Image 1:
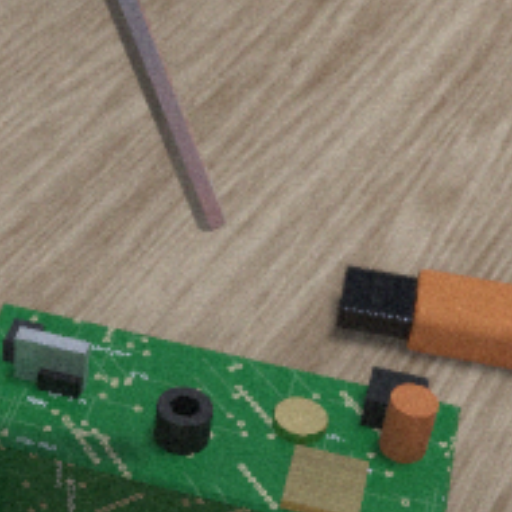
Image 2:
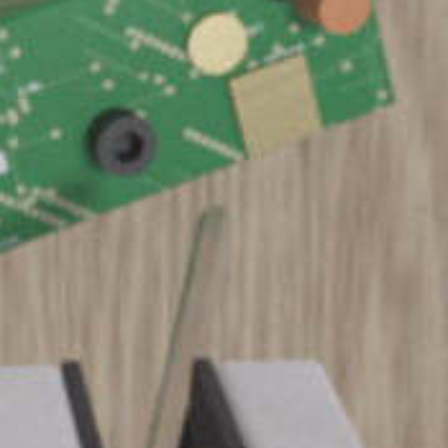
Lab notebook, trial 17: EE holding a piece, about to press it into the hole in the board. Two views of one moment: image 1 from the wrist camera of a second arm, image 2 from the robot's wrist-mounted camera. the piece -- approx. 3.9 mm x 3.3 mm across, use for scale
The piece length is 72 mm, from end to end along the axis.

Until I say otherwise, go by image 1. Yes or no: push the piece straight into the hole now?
No. Swing the piece's rear end 25° to the right and 3° nearer to the camera, pivoting on its tip. Twist it 18° anticlockwise, as seen from its rear end. Shift the piece 0.6 mm to the left. Then slide it straight in.
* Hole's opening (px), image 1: (185, 405)
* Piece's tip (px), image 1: (213, 224)
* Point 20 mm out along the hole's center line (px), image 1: (199, 292)
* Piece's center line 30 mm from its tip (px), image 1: (125, 7)
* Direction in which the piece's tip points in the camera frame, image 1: [0.41, 0.78, 0.48]
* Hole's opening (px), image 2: (127, 147)
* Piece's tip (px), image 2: (216, 218)
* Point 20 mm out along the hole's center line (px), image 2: (178, 191)
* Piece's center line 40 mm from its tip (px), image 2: (177, 402)
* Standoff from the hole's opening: 31.1 mm
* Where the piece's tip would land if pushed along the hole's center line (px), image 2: (133, 146)
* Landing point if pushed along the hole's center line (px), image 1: (189, 407)
